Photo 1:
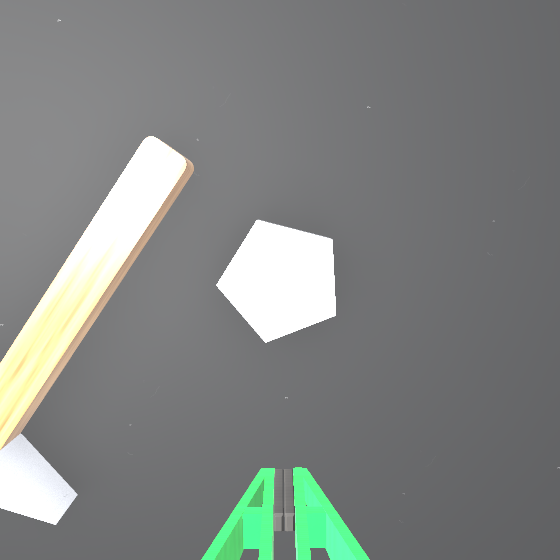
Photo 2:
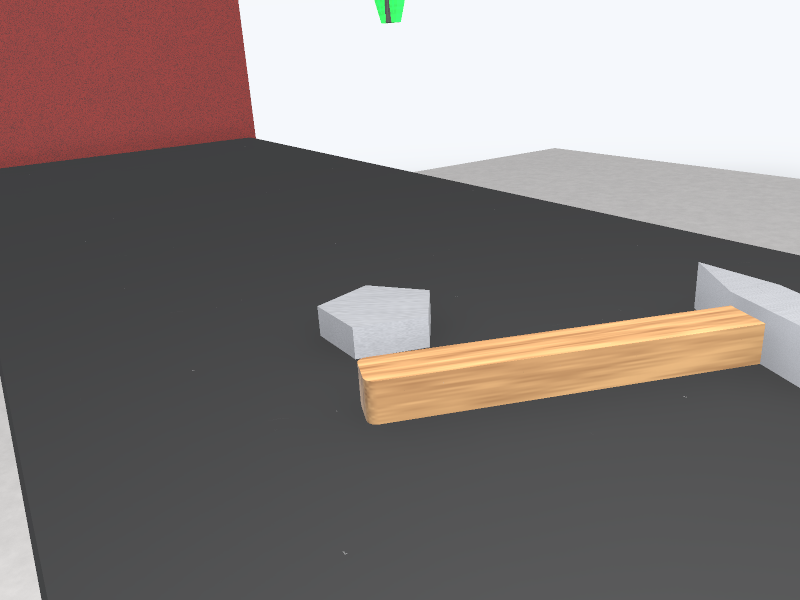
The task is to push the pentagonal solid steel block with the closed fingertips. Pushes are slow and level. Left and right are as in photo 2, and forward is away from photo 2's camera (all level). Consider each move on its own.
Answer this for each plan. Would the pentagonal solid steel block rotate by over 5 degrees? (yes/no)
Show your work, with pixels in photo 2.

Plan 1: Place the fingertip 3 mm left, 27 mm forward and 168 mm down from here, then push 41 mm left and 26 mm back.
Center of mass: (379, 319)
Path: (402, 286) to (340, 302)
Looking along the push, its line passes 31 mm right of the center of mass.
Pushing on the right turns it counterclockwise.
Answer: yes

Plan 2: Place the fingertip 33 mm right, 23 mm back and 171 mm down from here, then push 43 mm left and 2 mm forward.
Center of mass: (379, 319)
Path: (460, 313) to (390, 315)
Looking along the push, its line passes 1 mm left of the center of mass.
That leaves almost no lever to turn it.
Answer: no

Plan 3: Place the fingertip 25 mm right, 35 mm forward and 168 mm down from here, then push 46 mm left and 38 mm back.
Center of mass: (379, 319)
Path: (441, 279) to (374, 301)
Looking along the push, its line passes 15 mm right of the center of mass.
Pushing on the right turns it counterclockwise.
Answer: yes
